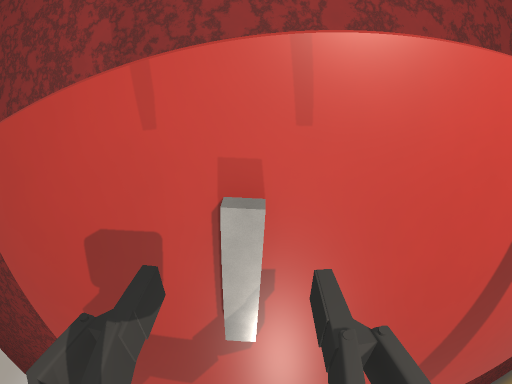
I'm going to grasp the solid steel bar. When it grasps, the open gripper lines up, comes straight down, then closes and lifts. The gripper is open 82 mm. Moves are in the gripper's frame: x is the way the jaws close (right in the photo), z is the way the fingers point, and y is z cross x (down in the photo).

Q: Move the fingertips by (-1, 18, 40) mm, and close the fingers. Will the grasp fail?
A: No

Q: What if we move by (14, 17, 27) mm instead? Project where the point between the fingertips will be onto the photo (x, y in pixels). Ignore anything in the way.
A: (260, 277)

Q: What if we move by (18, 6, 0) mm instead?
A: (268, 293)

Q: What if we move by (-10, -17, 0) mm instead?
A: (213, 259)

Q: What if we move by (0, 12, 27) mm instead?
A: (239, 270)

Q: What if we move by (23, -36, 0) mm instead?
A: (280, 227)

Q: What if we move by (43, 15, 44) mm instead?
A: (302, 259)
